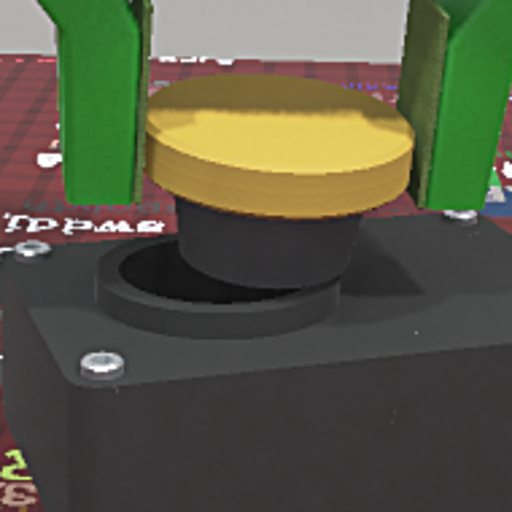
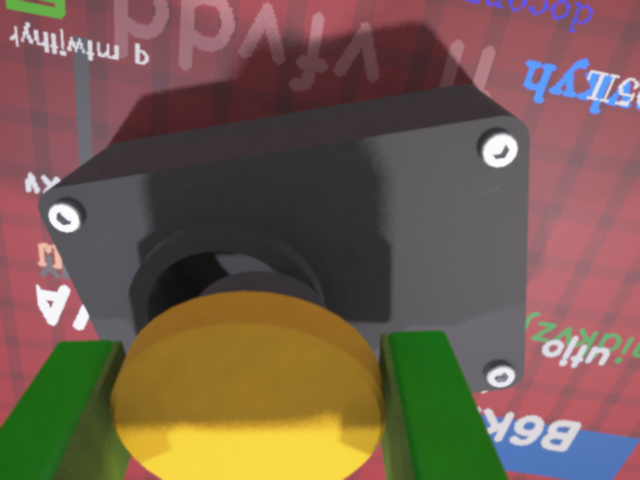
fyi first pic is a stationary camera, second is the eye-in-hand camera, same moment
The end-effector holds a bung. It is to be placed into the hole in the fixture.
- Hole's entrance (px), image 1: x=217, y=269
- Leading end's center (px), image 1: x=263, y=251
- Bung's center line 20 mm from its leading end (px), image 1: x=274, y=134
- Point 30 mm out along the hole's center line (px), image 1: x=220, y=85
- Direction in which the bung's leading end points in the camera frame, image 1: [-0.07, 0.92, 0.39]
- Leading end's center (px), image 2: x=261, y=326
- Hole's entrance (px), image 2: x=226, y=319
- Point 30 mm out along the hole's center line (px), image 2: x=186, y=444
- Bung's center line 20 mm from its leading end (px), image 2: x=251, y=412
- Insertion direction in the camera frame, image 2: [0.03, -0.46, 0.89]
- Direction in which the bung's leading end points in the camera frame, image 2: [-0.02, -0.55, 0.84]
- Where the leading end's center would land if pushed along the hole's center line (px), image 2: x=263, y=318
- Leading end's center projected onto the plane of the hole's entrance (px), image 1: x=263, y=266
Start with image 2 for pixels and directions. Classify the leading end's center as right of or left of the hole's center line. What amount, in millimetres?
Right, 7 mm
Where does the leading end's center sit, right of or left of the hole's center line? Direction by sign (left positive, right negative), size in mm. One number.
-7
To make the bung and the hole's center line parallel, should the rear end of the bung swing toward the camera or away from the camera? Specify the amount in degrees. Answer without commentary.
Toward, 5°
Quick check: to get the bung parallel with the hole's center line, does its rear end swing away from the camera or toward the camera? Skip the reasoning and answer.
Toward
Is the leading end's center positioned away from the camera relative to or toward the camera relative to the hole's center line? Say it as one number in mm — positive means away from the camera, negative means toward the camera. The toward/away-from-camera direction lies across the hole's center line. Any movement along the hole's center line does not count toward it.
-2
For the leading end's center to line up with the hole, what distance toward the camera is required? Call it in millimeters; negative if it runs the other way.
-2
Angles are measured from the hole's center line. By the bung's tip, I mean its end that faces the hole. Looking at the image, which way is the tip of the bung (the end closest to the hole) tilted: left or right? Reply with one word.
left
